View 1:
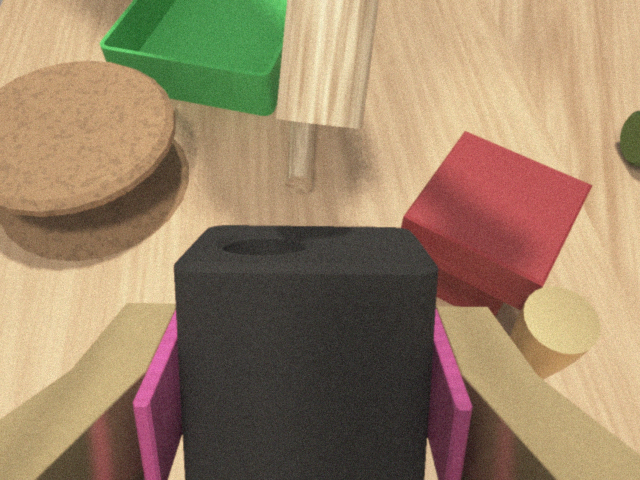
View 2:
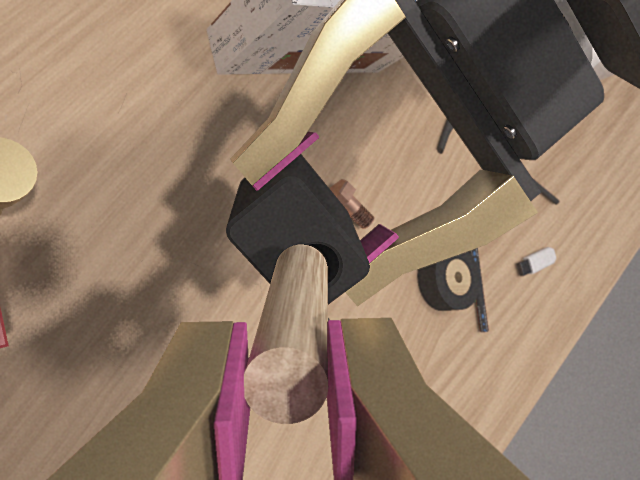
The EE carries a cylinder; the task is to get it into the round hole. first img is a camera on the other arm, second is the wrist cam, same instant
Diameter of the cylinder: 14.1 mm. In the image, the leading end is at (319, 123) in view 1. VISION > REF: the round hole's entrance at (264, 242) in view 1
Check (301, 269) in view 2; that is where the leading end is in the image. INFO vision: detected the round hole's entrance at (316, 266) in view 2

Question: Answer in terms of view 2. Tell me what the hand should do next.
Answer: Tilt the cylinder's tail end 4 degrees right and 4 degrees away from the camera, pivoting on its leading end. Move the cylinder 4 mm right and 8 mm away from the camera. Then push it straight in.

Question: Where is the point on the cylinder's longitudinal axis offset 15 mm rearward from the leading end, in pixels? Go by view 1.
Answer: (330, 26)

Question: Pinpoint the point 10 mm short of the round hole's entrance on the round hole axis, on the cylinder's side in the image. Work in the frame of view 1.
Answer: (264, 184)

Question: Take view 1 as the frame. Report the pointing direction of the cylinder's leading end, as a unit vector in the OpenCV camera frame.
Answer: [-0.11, 0.97, 0.22]

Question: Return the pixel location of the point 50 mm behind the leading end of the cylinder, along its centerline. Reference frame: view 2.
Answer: (289, 356)

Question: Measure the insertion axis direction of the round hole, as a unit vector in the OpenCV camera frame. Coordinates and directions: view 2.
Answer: [-0.07, -0.33, 0.94]

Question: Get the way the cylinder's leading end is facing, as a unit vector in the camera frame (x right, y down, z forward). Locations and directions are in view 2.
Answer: [0.01, -0.26, 0.96]

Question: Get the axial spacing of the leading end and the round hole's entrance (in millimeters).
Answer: 20 mm

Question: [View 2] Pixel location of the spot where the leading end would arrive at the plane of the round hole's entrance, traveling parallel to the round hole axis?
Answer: (299, 244)

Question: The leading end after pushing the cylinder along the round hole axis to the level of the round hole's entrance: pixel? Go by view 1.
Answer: (317, 243)

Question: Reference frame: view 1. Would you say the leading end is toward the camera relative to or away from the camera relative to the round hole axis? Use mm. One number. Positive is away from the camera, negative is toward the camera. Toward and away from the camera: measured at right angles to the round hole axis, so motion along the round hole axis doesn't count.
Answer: -1

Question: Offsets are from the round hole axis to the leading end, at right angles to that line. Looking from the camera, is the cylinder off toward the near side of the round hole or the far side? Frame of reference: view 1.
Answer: Near side
